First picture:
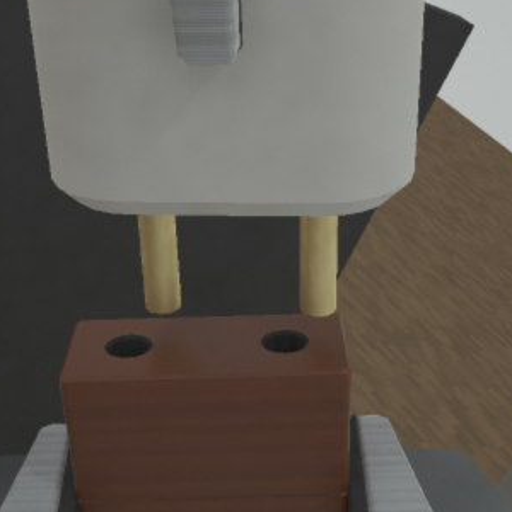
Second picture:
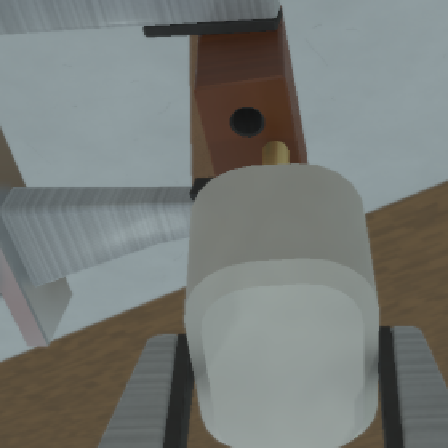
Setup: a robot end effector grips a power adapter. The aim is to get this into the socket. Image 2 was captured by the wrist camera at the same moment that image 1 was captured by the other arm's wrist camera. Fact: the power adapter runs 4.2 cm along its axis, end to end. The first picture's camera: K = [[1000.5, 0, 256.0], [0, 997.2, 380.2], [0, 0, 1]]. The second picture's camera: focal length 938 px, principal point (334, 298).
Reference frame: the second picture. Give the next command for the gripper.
Roll the power adapter 6 degrees counterclockwise, as seen from its back end. Move the power adapter 0.0035 m left and 0.0037 m to the near side. Then slide it straight in.
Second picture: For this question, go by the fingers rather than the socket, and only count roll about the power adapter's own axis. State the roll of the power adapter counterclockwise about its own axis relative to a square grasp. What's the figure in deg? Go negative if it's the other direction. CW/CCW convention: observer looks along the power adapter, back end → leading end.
0
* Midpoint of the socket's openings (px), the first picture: (206, 343)
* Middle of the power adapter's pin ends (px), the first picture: (240, 310)
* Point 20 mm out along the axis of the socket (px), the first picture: (197, 187)
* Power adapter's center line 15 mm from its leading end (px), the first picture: (235, 194)
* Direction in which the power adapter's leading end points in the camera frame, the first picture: [0.02, 0.86, 0.52]
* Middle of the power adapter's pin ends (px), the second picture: (278, 196)
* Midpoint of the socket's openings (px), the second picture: (257, 169)
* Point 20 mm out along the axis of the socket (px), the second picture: (258, 243)
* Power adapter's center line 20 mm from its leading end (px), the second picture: (282, 272)
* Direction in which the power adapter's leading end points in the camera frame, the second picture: [-0.07, -0.68, 0.73]
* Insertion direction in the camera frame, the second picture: [-0.07, -0.68, 0.73]
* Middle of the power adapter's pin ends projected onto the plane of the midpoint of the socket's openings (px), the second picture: (278, 186)
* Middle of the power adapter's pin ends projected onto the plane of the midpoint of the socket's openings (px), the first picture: (241, 331)
